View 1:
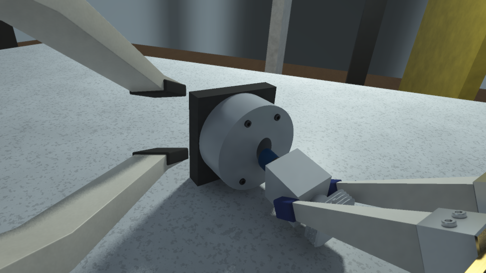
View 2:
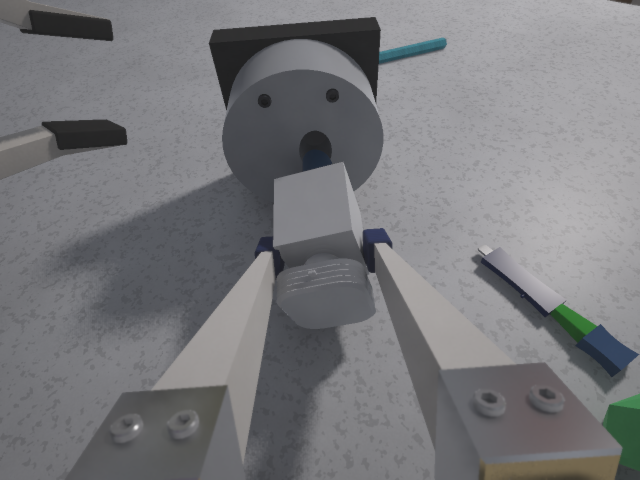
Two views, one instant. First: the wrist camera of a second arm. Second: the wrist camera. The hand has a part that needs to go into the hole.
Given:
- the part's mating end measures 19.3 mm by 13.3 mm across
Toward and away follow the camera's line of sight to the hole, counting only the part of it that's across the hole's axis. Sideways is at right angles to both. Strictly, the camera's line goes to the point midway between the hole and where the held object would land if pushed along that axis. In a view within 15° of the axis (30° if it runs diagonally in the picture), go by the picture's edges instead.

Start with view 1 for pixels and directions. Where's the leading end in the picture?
(264, 157)
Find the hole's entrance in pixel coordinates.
(264, 149)
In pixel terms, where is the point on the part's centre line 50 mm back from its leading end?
(310, 201)
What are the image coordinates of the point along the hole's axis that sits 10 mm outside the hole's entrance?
(272, 155)
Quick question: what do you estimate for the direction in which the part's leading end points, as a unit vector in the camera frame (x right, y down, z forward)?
[-0.55, -0.52, 0.65]
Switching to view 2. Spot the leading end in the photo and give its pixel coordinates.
(317, 164)
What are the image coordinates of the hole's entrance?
(315, 151)
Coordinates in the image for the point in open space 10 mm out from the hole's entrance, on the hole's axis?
(316, 164)
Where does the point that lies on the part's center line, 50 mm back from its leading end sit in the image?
(324, 258)
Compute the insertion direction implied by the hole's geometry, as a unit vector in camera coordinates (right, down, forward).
[-0.05, -0.75, 0.66]
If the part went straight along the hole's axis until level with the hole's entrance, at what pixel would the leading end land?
(317, 162)
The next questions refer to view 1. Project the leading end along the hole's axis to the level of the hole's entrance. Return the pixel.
(263, 156)
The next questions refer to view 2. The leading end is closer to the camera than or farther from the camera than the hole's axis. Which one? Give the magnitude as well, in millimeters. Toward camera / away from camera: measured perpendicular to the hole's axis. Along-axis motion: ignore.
Farther, 6 mm
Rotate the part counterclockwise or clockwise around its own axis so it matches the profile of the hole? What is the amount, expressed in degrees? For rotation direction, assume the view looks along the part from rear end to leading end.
Clockwise, 13.7°
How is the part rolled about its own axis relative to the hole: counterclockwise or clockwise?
Counterclockwise
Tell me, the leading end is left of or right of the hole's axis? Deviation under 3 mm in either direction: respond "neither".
neither
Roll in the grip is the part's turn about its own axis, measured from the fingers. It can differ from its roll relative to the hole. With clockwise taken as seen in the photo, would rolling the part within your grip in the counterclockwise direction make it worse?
Yes
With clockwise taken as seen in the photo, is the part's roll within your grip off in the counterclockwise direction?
Yes
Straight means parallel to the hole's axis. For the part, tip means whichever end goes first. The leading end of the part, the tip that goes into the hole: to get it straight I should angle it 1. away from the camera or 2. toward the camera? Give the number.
1
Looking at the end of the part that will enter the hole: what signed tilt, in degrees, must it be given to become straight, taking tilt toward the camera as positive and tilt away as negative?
-7.5°
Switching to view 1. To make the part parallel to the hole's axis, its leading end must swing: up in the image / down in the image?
Down
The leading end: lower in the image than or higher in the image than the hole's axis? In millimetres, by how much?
Lower, 5 mm
